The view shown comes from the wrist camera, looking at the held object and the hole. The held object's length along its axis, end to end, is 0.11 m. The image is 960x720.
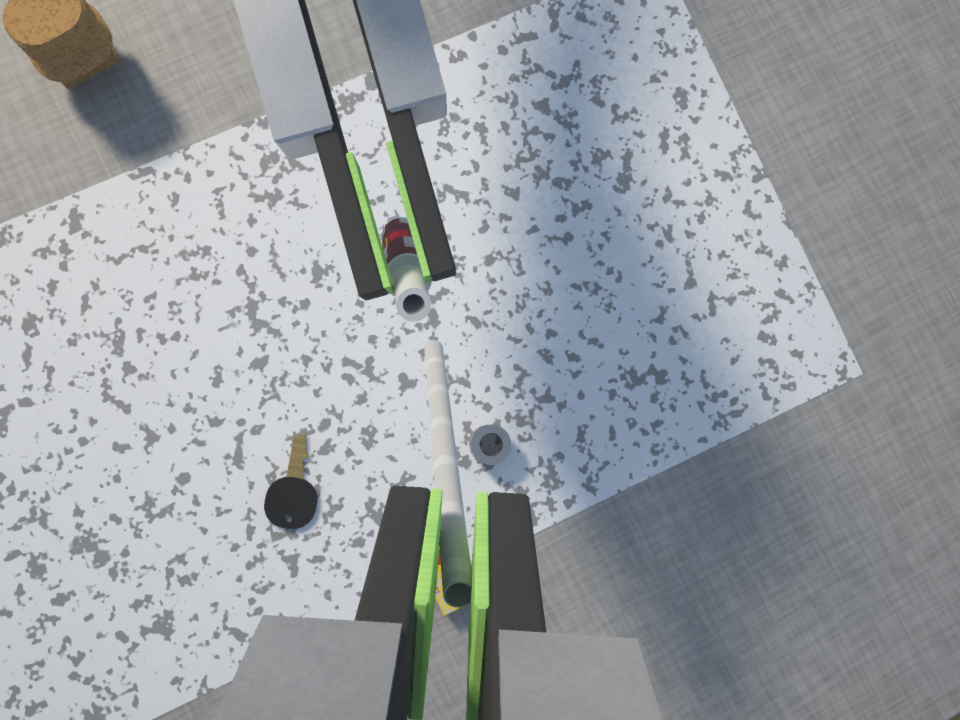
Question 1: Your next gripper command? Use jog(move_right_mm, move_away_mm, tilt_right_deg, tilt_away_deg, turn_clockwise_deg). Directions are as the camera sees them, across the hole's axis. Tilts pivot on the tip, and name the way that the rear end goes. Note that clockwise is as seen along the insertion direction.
jog(-2.9, -12.2, 3, -4, 0)

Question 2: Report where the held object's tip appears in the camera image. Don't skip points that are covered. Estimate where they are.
(433, 348)

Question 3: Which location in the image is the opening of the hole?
(413, 304)

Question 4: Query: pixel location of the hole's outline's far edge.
(415, 315)

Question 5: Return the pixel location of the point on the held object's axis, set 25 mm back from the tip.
(437, 385)

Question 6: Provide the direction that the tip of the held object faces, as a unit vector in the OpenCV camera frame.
[-0.09, -0.38, 0.92]

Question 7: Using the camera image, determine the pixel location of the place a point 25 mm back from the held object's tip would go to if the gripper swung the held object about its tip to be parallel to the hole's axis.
(440, 377)

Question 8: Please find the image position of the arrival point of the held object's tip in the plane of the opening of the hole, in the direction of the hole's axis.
(432, 342)

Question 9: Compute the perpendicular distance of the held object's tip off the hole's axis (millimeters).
13
